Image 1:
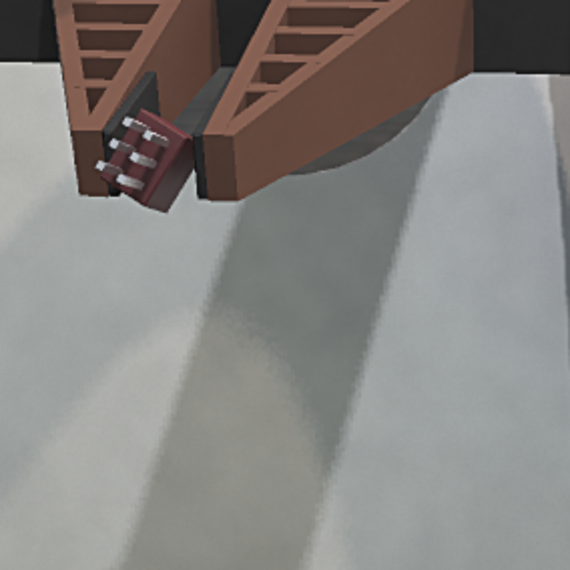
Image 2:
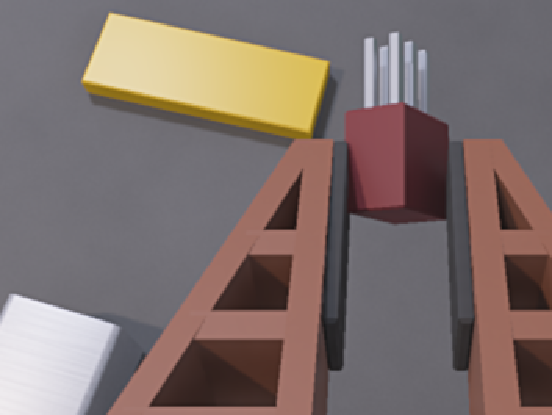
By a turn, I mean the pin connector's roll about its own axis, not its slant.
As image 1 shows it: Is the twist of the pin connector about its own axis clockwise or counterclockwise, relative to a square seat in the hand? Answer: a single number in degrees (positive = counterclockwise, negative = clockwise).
-30
